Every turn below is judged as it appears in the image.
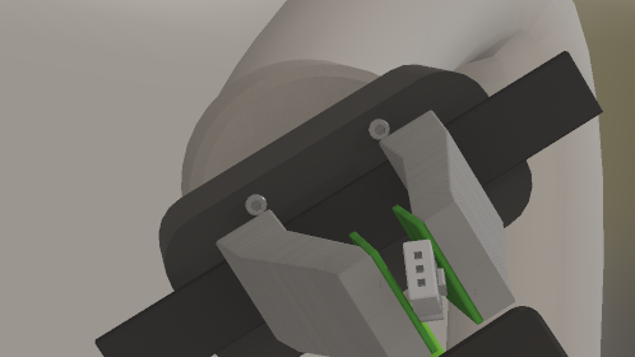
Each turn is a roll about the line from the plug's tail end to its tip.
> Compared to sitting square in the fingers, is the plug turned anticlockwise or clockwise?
Clockwise
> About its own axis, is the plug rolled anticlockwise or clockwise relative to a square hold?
Clockwise
